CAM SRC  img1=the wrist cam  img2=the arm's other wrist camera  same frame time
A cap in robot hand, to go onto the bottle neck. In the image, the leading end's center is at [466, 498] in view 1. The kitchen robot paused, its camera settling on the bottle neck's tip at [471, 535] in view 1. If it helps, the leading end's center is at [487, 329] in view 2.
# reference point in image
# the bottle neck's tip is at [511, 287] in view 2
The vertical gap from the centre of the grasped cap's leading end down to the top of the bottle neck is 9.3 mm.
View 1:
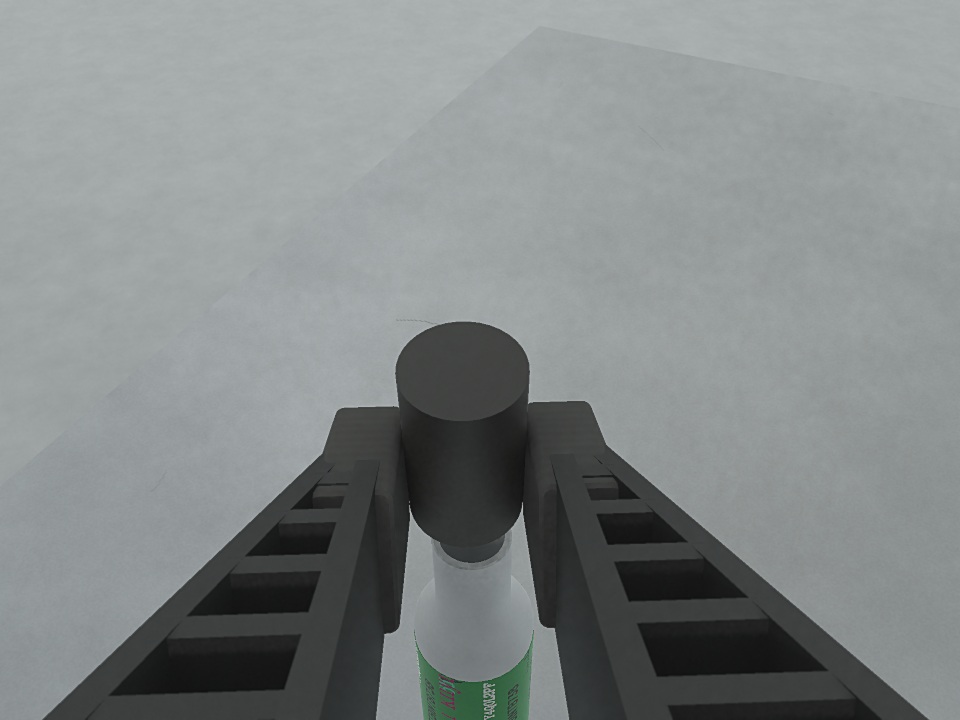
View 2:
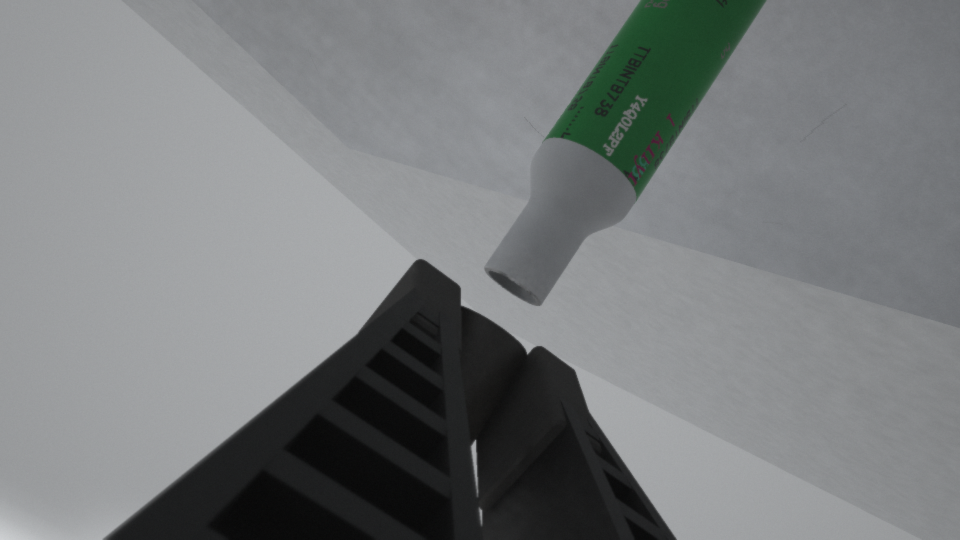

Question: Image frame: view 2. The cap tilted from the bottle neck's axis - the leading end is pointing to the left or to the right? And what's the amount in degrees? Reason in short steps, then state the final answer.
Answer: Leading end at [487, 329]
10 mm back along its center line: [459, 374]
If it were straight, that would be at [458, 373]
The difference has a component of 1.2 px to the right
At about 5.38 px/mm, that's 1.2 / 5.38 = 0.2 mm
Its tail end leans asin(0.2 / 10) = 1° that way, so its leading end points to the left
Answer: Left, 1 degree

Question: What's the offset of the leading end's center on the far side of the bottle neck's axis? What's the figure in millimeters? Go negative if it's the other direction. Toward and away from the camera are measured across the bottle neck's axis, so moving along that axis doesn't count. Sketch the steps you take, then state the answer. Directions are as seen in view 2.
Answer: View 2: leading end at [487, 329], bottle neck at [511, 287]
View 1: leading end at [466, 498], bottle neck at [471, 535]
Let g be the gap along the axis, d the offset away from view 2's camera, and s the offset to the right in view 2
s ≈ 0.7 mm
In view 2 it looks 9.2 mm out along the axis: 0.98 g + 0.18 d = 9.2
In view 1 it looks 5.6 mm out along the axis: 0.6 g + 0.77 d - 0.22 s = 5.6
Solving: g = 9.4 mm, d = 0.2 mm
Answer: 0.2

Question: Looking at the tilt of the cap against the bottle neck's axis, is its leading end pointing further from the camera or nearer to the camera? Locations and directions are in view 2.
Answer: Further
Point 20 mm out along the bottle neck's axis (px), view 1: [469, 452]
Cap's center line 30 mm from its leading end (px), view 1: [462, 369]
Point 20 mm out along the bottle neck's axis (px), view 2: [453, 374]
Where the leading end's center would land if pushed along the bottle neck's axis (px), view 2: [514, 289]
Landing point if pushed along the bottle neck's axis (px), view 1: [467, 535]
